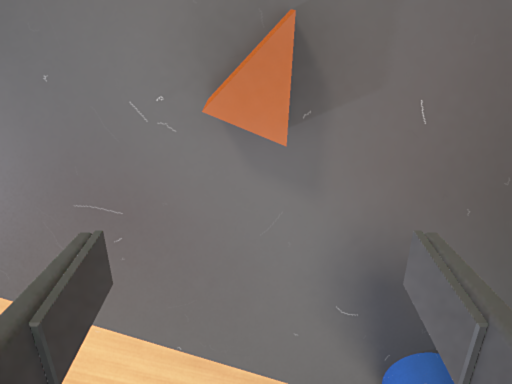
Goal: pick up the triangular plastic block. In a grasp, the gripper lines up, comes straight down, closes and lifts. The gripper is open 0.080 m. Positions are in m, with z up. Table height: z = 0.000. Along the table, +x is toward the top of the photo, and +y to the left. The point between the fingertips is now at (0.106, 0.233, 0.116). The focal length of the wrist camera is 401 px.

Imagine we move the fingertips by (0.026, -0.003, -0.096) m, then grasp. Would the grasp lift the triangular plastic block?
Yes.

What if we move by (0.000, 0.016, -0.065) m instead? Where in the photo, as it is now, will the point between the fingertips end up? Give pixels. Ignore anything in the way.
(220, 167)

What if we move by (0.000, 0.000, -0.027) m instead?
(257, 210)

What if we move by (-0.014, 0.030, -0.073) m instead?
(190, 190)

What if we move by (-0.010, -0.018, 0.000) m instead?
(321, 287)

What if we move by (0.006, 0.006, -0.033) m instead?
(240, 187)

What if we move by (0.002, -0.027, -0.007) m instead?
(353, 235)

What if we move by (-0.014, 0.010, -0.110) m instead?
(238, 161)

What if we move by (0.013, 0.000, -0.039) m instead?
(258, 160)
